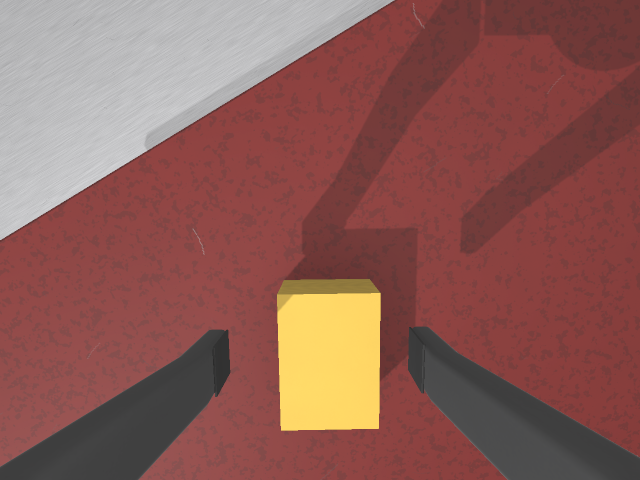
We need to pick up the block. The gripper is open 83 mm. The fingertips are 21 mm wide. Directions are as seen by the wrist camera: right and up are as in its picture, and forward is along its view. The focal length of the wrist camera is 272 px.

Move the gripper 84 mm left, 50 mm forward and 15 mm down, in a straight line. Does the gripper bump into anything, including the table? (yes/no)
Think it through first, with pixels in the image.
Path of the gripper's tip: (319, 349) to (189, 341)
Height above the table: 46 mm to -2 mm
After 33 mm, a finger hits the block at (345, 326).
Answer: yes

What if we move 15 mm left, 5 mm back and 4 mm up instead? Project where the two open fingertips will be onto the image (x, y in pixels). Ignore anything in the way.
(191, 347) and (378, 344)
